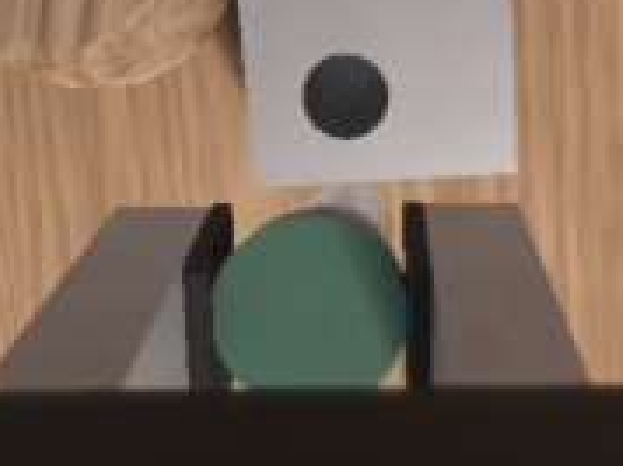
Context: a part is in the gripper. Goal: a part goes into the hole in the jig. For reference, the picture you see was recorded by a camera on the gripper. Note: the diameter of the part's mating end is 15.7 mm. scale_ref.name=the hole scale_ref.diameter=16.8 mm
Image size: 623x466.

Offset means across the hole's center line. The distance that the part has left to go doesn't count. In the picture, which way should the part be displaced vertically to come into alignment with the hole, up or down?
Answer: Up

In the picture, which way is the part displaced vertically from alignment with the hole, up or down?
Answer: Down

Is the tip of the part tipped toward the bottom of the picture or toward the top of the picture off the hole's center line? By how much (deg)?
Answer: Down, 10.8 degrees
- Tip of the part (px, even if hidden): (344, 236)
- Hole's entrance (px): (345, 96)
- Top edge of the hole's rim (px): (345, 53)
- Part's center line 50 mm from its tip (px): (320, 290)
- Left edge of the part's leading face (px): (298, 236)
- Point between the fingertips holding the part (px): (320, 280)
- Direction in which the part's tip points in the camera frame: [0.02, -0.04, 1.00]

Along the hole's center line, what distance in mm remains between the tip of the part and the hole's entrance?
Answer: Can't tell exactly from nearly end-on: about 31 to 53 mm. A look from the side would settle it.
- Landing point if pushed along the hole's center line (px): (354, 166)
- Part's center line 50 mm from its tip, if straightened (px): (325, 374)
